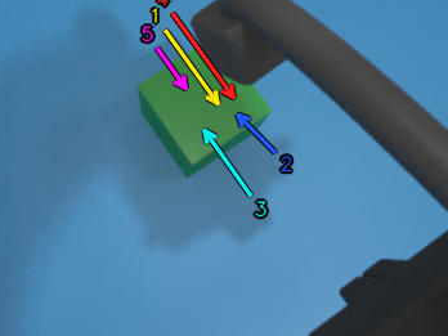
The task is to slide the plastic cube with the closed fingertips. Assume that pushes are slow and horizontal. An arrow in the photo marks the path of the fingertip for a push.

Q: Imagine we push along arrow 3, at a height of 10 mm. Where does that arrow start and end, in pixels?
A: From [250, 194] to [205, 131]

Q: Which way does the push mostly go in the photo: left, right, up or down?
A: up

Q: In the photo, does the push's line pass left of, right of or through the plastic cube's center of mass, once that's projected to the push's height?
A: Through it

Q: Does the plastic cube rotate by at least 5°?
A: No
